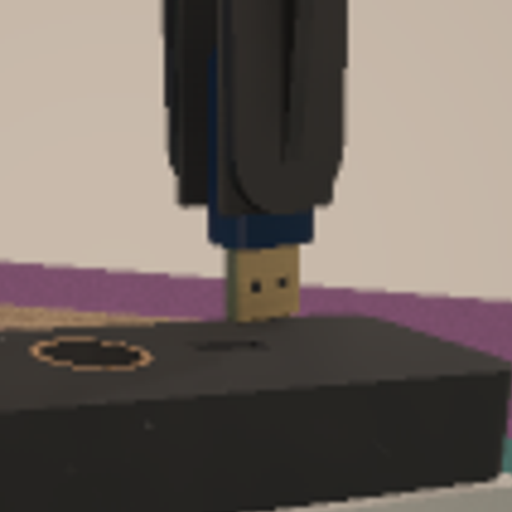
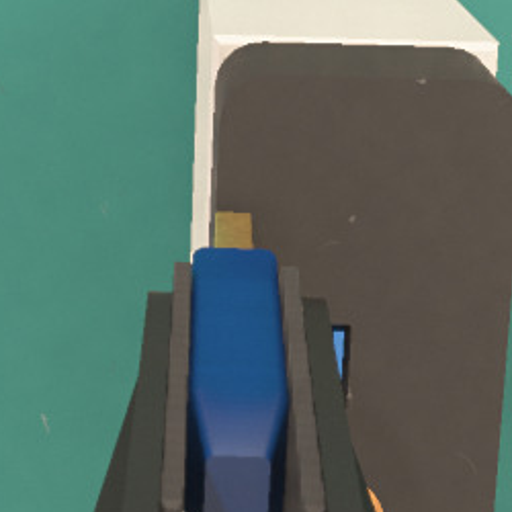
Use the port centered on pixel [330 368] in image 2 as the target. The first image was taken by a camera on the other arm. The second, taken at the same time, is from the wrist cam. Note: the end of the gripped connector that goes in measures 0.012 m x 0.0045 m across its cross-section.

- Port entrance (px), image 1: (227, 345)
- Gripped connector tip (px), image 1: (261, 316)
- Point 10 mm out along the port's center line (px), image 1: (233, 279)
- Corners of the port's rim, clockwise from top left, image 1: (184, 343), (252, 339), (271, 347), (202, 351)
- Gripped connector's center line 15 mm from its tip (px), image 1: (261, 224)
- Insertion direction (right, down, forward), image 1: [-0.07, 0.98, 0.19]
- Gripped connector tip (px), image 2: (231, 254)
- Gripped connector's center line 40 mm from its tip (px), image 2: (235, 453)
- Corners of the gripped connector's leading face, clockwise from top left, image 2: (215, 210), (251, 212), (246, 296), (212, 295)
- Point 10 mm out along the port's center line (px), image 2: (340, 408)
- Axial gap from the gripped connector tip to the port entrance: 0.7 mm
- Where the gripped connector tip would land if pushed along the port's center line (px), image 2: (231, 251)
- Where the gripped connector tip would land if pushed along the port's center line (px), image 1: (261, 321)
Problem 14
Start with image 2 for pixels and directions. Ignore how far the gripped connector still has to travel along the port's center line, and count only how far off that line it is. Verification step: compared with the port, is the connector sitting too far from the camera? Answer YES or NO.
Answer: NO
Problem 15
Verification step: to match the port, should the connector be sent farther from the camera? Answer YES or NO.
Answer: YES
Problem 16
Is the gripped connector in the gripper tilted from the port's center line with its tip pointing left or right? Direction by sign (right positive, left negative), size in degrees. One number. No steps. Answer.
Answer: +3
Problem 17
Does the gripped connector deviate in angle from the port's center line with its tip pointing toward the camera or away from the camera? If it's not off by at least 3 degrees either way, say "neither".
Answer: Toward
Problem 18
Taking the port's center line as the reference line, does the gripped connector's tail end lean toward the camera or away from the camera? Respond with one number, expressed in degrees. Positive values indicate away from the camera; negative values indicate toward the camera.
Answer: +5
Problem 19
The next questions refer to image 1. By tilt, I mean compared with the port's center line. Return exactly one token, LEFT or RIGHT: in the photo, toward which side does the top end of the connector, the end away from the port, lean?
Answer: LEFT
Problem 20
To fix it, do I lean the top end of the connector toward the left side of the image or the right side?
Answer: Right side
